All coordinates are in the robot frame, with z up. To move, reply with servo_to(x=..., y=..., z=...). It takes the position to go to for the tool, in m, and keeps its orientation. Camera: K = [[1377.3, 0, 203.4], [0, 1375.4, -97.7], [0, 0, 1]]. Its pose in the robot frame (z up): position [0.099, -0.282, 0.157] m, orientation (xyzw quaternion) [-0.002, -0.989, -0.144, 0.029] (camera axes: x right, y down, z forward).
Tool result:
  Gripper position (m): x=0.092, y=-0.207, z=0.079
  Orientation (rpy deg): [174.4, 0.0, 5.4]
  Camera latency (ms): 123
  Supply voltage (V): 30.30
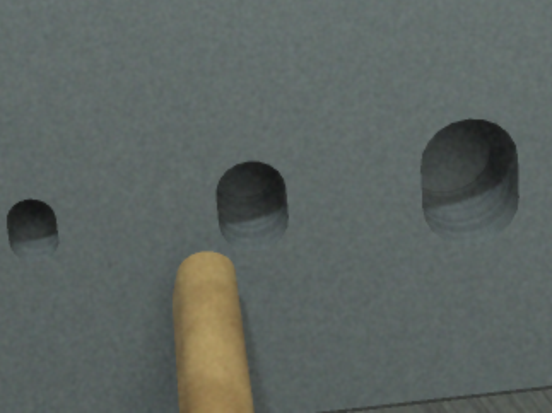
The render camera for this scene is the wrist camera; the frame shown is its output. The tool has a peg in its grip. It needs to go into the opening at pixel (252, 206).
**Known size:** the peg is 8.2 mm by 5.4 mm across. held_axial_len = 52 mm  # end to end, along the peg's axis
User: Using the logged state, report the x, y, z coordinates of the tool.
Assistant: x=0.092, y=-0.207, z=0.079
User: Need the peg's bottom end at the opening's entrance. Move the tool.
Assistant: servo_to(x=0.087, y=-0.213, z=0.076)
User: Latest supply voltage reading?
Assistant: 30.30 V
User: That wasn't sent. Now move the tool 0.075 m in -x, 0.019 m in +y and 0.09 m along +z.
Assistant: servo_to(x=0.017, y=-0.188, z=0.169)
